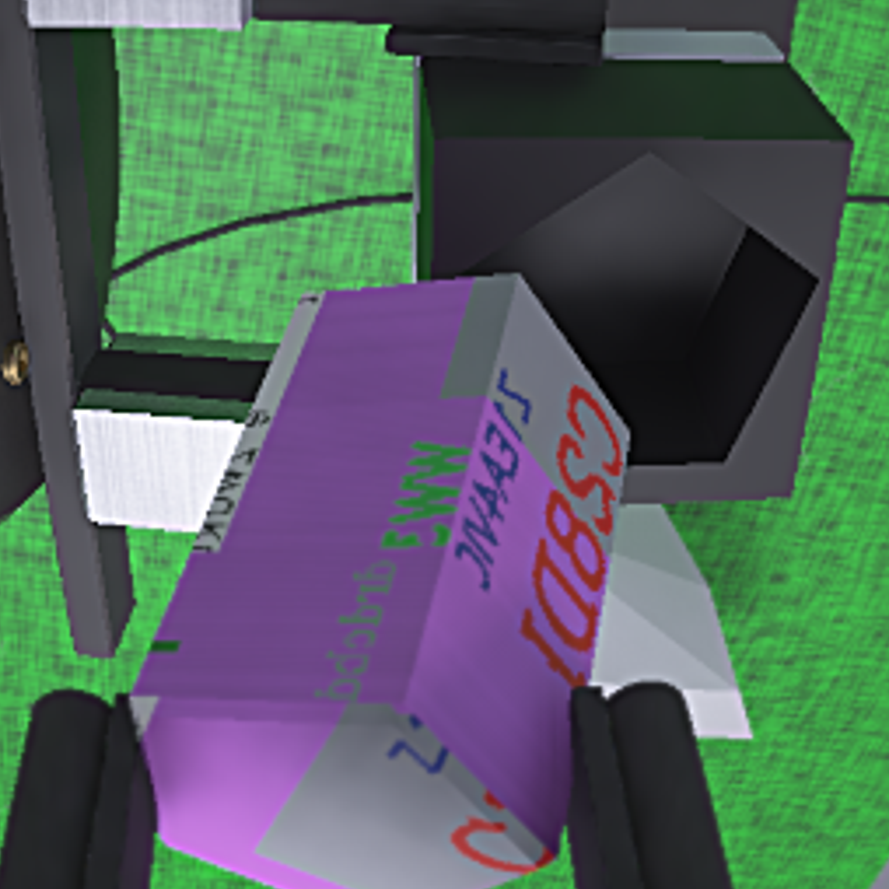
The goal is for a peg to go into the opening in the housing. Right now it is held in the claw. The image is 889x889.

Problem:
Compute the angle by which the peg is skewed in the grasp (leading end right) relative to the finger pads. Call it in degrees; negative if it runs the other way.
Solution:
+15

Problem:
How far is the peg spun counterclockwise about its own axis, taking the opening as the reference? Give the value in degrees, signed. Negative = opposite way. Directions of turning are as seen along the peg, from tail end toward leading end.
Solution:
-20

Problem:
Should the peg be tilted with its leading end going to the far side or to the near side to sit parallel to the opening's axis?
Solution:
far side

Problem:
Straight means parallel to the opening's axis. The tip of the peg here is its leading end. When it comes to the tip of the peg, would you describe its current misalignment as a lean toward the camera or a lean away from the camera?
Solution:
Toward

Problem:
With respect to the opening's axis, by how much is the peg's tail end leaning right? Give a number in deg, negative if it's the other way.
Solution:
-17

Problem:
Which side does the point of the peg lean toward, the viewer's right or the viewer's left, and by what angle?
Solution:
The viewer's right, 17°
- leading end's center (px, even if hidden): (449, 394)
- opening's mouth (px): (632, 335)
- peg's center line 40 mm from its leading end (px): (336, 775)
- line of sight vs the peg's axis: 44 deg
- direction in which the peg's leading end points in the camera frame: [0.23, -0.65, 0.73]
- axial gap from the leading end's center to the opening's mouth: 7.6 mm
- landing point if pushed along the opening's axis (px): (443, 349)
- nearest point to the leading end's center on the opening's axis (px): (647, 379)
